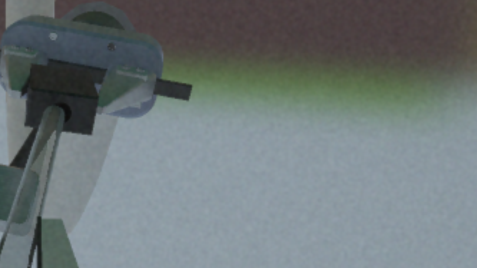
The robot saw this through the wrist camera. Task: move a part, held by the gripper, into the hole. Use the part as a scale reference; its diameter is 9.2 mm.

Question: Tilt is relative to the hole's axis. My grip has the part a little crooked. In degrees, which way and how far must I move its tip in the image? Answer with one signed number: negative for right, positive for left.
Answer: 6°
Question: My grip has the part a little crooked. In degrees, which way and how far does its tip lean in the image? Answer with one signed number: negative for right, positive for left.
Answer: -6°
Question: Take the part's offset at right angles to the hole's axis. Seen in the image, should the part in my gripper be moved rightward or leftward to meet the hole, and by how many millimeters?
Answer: Rightward, 2.8 mm
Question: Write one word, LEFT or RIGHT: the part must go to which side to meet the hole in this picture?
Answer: RIGHT
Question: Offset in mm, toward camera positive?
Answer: 1.1 mm
